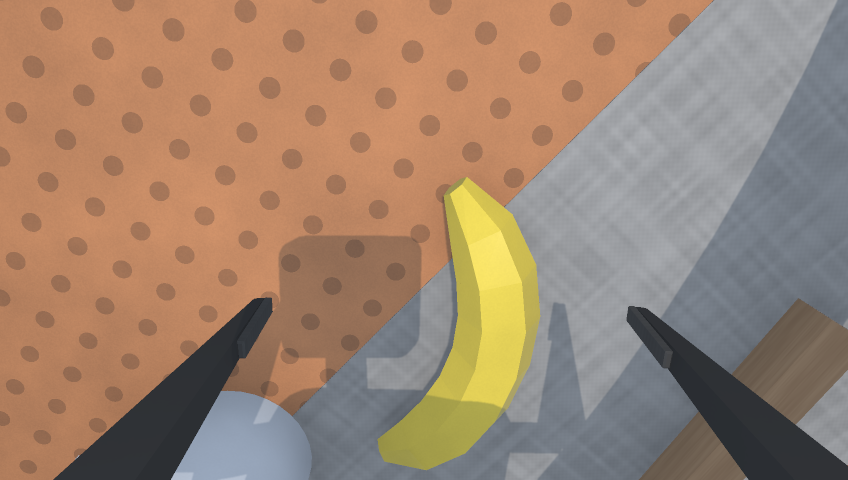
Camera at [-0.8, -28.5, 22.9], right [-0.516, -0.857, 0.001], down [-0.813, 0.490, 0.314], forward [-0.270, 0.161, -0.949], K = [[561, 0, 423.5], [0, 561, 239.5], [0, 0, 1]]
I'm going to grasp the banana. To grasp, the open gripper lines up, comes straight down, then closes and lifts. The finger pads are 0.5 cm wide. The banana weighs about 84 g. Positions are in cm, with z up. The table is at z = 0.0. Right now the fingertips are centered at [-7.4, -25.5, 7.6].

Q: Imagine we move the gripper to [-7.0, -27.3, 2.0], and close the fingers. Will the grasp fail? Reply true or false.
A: true

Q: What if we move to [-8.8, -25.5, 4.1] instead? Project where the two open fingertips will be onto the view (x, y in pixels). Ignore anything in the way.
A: [321, 292] and [611, 299]

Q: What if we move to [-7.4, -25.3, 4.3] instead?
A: [293, 265] and [591, 273]

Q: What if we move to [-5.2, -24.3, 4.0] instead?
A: [236, 228] and [536, 236]

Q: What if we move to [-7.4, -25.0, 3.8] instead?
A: [289, 265] and [579, 273]
